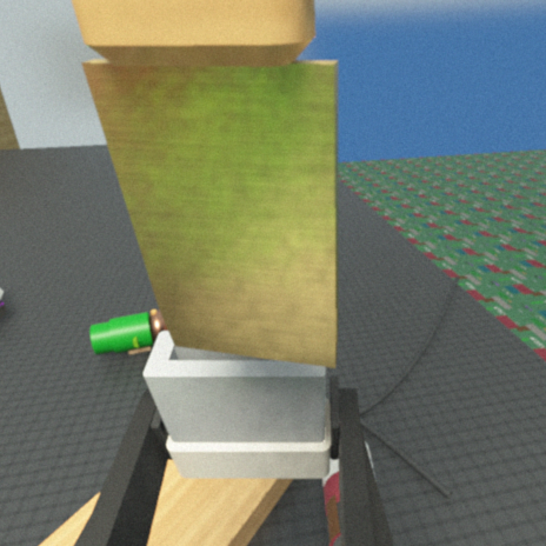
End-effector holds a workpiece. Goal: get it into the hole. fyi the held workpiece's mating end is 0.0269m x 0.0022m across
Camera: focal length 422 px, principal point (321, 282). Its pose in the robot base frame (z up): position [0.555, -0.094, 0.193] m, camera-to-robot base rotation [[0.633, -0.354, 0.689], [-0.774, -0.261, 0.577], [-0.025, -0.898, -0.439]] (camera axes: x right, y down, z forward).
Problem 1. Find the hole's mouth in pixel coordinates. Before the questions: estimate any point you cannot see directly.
(238, 352)

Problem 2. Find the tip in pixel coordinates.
(253, 354)

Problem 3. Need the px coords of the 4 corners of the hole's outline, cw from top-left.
(173, 345), (306, 345), (305, 360), (167, 360)

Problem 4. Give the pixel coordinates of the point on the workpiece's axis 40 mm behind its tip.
(207, 75)

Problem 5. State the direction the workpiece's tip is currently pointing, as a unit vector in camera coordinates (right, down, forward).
[0.02, 0.82, 0.58]

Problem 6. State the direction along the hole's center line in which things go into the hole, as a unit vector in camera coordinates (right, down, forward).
[0.00, 0.77, 0.64]

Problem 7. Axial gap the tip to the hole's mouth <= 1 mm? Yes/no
no

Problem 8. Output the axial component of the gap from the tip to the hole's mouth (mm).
18.7 mm

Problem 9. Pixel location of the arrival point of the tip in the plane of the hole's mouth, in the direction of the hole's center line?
(263, 420)

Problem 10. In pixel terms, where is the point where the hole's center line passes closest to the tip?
(225, 286)

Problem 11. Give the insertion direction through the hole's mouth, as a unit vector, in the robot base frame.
[0.17, 0.17, -0.97]

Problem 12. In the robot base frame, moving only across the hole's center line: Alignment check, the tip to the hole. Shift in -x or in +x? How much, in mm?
+x, 7.8 mm

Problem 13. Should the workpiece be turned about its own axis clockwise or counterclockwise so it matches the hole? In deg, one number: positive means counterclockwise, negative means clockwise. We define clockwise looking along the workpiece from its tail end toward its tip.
12

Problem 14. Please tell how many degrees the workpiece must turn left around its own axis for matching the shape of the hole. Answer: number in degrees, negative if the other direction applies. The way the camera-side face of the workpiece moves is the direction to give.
-12

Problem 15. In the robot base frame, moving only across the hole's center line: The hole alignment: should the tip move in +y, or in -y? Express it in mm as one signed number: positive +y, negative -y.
15.5

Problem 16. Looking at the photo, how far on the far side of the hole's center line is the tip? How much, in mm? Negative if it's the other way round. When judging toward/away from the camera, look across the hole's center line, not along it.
-17.6

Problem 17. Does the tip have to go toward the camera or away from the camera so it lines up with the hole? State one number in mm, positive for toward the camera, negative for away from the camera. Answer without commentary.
-17.6

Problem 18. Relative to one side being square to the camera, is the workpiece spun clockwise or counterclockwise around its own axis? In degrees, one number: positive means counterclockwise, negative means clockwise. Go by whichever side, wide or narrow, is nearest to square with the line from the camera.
-26

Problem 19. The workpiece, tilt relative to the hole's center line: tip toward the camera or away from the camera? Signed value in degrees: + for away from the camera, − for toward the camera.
-5

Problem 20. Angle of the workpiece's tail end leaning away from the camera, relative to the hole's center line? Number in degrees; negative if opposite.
5

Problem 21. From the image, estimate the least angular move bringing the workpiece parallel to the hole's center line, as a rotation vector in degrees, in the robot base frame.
[4, -3, 0]
